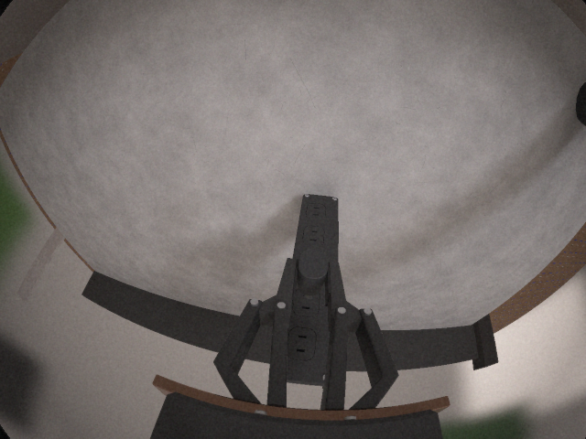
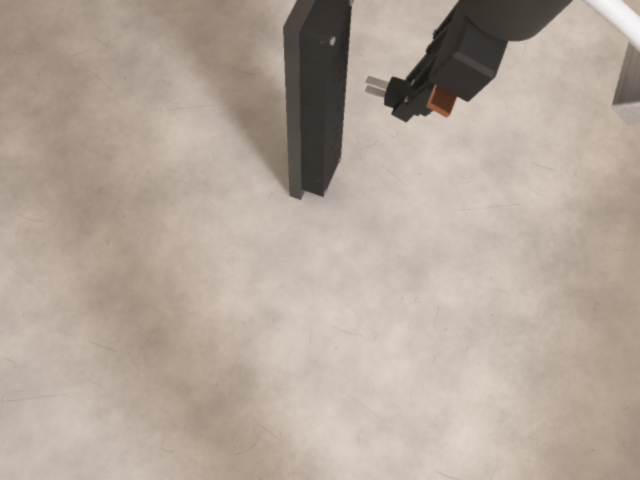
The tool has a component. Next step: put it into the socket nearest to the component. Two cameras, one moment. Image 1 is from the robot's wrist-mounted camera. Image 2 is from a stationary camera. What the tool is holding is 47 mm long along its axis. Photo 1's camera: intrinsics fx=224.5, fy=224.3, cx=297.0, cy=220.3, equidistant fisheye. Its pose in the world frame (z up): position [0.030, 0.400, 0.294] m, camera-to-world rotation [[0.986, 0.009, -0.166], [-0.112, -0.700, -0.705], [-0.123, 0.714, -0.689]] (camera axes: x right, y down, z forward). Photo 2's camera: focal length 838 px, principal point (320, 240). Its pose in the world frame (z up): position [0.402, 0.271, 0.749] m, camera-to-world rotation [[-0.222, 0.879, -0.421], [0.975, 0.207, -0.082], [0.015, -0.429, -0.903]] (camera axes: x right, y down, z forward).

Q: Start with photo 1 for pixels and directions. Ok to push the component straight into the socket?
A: Yes. It's lined up and straight, so slide it straight in.
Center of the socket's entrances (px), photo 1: (306, 301)
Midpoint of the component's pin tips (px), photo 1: (308, 291)
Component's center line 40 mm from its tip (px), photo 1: (312, 267)
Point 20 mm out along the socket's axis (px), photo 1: (308, 292)
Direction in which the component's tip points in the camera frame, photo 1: [-0.03, 0.68, 0.73]
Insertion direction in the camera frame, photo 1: [-0.03, 0.69, 0.72]
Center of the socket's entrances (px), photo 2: (339, 75)
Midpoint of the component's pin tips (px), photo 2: (366, 83)
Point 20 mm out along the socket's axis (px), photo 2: (363, 82)
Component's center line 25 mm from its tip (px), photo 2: (396, 93)
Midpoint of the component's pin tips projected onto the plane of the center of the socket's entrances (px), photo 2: (339, 75)
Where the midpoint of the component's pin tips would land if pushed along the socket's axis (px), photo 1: (306, 301)
